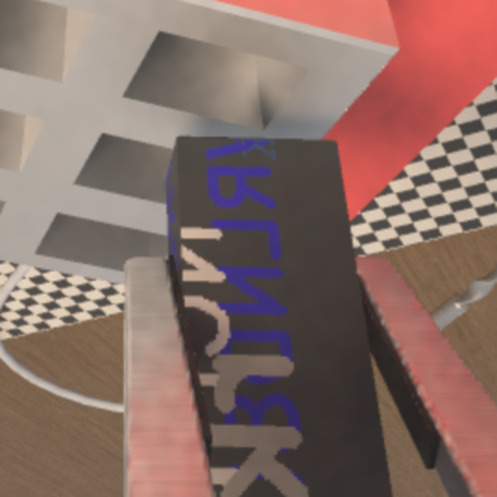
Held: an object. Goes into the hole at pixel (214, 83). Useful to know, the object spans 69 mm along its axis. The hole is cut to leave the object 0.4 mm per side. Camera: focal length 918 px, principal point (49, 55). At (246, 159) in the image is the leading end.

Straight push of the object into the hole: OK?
No. Swing the object's tail end 9.8° to the near side, pivoting on its leading end. Twist it 16.0° clockwise, as seen from its tail end. Shift the object 4 mm left and 11 mm to the near side. Then slide it straight in.
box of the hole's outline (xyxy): [121, 30, 311, 130]
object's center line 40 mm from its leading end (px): (270, 408)
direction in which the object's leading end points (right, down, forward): [0.03, -0.84, 0.54]
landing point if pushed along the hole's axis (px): (242, 120)
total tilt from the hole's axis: 9.8°
